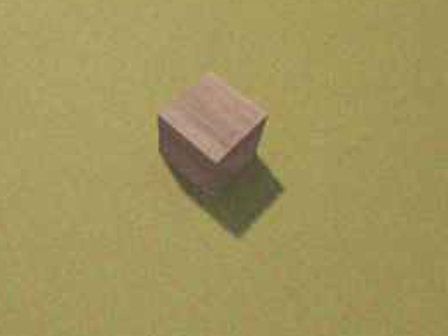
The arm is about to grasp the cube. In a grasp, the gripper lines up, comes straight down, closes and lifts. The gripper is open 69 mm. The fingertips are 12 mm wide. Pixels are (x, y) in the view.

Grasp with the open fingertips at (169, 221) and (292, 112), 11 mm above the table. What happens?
It's held firmly, and lifts cleanly.
